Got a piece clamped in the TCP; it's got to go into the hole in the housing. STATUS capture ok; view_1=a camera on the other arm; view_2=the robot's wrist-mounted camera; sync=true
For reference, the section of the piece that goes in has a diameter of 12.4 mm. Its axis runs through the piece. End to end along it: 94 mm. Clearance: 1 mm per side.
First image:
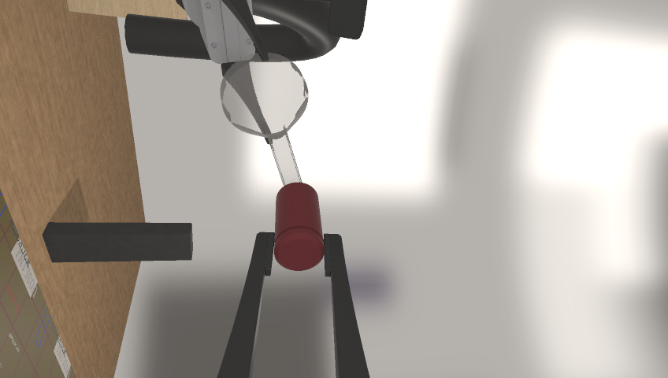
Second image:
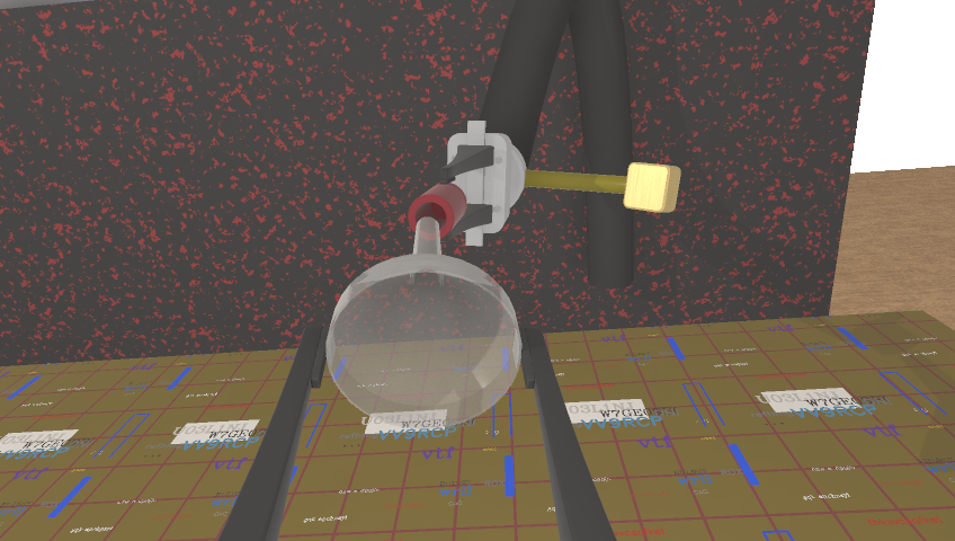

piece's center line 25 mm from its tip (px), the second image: (427, 252)
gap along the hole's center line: 11.6 mm
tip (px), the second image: (427, 227)
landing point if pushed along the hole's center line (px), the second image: (433, 221)
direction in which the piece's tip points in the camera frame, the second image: [-0.07, -0.47, 0.88]

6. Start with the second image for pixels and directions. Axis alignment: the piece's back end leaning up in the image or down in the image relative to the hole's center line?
down

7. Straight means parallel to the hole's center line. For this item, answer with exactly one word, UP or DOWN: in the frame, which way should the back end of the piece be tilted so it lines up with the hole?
UP

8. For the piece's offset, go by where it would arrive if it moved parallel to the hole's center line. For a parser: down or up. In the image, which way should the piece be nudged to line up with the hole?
up

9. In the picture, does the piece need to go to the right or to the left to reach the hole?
It needs to go to the left.
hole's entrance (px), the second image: (430, 217)
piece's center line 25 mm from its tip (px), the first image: (283, 155)
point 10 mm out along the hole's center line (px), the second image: (426, 222)
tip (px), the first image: (293, 185)
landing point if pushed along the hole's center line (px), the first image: (293, 197)
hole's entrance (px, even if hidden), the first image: (297, 199)
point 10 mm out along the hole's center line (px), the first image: (296, 189)

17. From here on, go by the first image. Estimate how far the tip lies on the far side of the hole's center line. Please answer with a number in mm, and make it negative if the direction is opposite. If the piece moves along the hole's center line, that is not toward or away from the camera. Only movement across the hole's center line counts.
-1.2
